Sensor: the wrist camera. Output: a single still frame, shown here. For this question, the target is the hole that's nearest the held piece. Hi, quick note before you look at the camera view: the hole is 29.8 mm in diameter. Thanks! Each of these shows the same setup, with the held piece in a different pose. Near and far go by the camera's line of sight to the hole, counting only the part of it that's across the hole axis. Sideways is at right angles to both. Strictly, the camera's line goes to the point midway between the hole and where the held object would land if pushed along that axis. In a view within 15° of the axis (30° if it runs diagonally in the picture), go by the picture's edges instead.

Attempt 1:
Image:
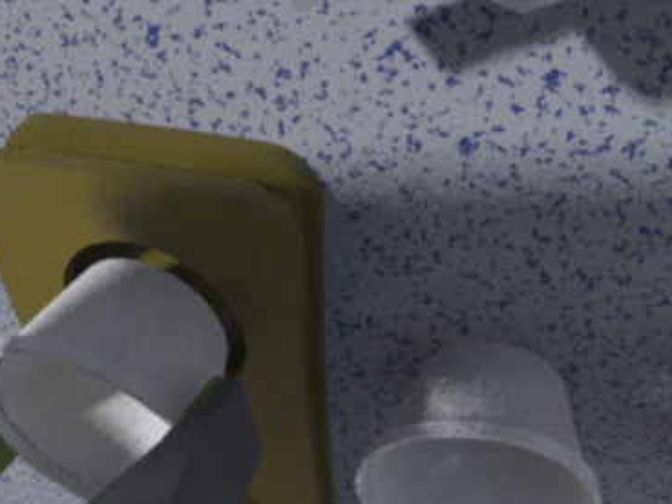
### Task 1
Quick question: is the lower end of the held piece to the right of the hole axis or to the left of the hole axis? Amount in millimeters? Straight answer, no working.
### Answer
0.0 mm

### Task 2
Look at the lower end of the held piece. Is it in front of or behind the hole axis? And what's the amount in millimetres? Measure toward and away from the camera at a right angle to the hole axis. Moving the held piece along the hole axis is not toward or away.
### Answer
0.0 mm

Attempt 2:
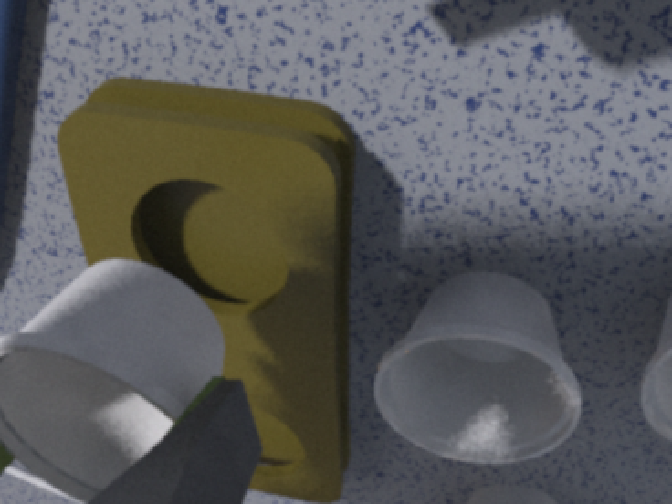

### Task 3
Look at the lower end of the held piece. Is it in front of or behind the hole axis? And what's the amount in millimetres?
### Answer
in front, 6.3 mm

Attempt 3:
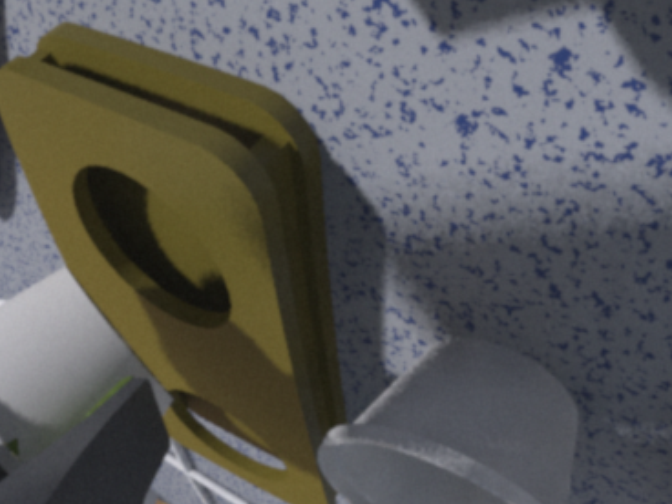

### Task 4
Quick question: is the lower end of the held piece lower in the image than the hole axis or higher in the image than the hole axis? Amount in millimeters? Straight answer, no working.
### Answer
lower, 4.2 mm

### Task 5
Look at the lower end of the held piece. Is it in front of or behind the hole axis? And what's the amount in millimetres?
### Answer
behind, 5.9 mm

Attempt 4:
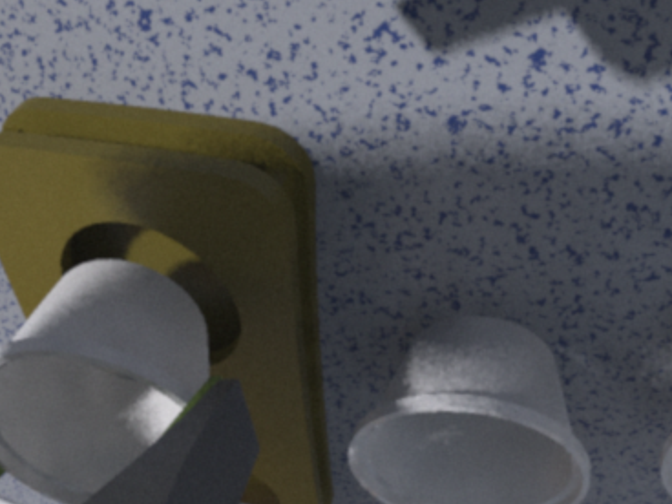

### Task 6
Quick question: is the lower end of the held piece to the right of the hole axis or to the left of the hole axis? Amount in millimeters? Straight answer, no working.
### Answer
left, 1.0 mm

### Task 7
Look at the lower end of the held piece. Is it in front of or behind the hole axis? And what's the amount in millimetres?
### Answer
behind, 2.1 mm

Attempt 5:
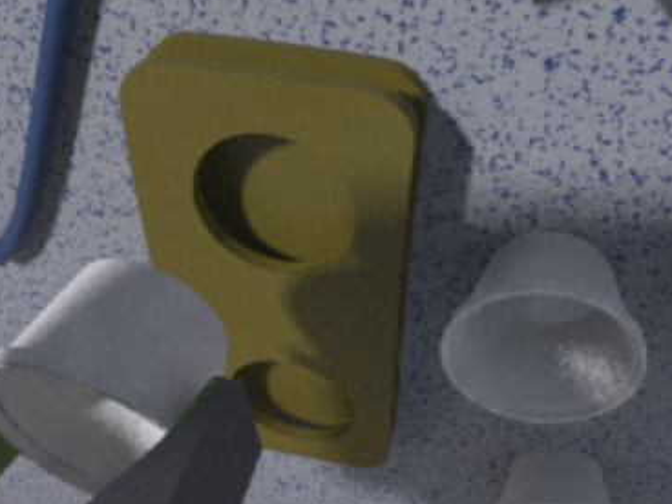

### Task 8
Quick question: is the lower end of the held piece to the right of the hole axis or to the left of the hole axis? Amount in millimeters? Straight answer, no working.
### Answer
left, 8.6 mm

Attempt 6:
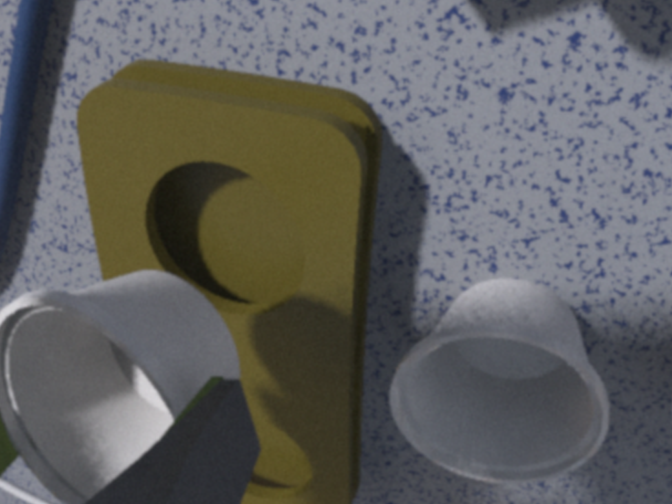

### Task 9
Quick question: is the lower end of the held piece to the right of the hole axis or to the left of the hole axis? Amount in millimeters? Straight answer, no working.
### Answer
right, 2.5 mm

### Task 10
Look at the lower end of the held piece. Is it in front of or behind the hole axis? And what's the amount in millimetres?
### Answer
behind, 1.8 mm

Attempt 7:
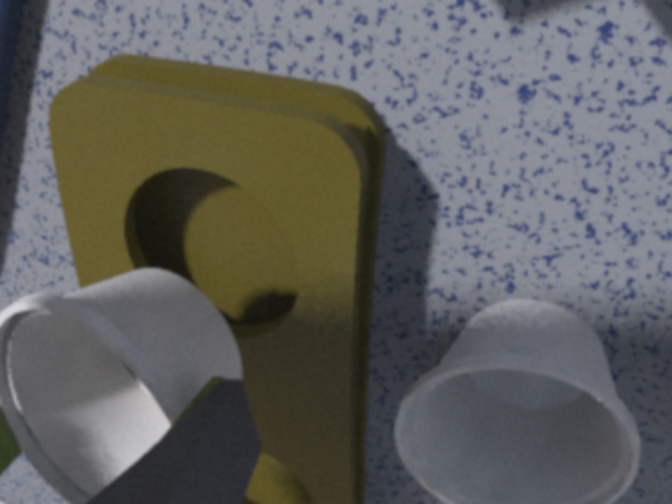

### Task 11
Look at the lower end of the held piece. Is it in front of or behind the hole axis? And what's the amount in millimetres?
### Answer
behind, 7.1 mm

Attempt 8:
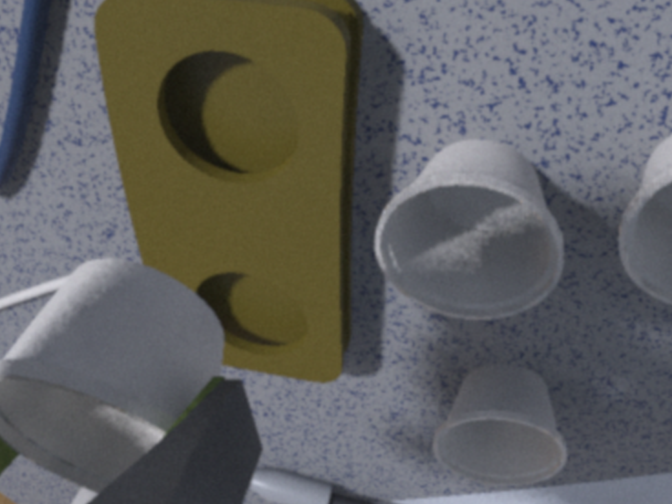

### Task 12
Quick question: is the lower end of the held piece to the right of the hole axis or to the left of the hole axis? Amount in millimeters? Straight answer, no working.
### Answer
right, 4.7 mm
